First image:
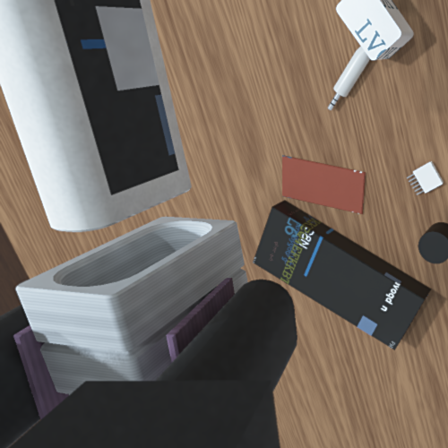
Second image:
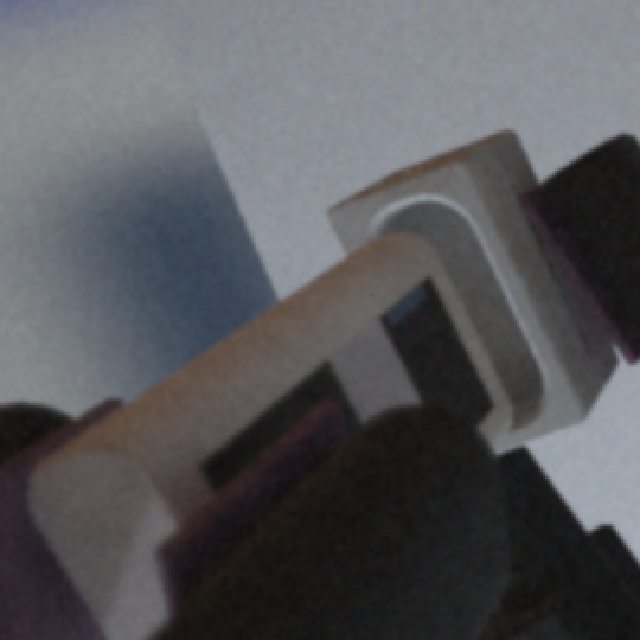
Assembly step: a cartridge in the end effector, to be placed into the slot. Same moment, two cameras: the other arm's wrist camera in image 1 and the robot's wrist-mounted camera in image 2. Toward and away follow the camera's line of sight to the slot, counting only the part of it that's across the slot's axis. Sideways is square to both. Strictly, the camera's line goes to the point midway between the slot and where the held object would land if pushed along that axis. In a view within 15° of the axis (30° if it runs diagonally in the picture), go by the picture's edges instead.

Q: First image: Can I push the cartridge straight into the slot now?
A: Yes. It's lined up and straight, so push it straight in.
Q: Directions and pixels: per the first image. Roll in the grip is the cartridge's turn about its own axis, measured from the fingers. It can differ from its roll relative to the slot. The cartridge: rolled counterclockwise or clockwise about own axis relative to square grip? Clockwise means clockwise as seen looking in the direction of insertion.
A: counterclockwise
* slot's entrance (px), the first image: (141, 248)
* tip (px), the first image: (129, 206)
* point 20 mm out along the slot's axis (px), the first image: (113, 148)
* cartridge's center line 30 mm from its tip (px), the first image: (81, 34)
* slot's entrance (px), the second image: (458, 319)
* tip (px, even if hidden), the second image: (435, 342)
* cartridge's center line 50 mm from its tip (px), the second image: (245, 528)
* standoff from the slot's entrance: 9.0 mm
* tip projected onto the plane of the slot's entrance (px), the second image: (458, 320)
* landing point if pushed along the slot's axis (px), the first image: (141, 249)
